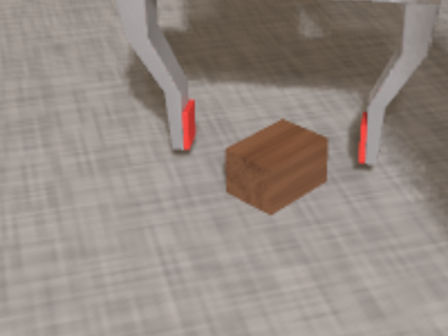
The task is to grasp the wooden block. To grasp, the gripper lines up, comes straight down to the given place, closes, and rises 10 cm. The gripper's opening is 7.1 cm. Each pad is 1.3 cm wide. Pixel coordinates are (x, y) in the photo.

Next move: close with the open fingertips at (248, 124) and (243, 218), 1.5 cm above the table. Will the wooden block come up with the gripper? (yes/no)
no
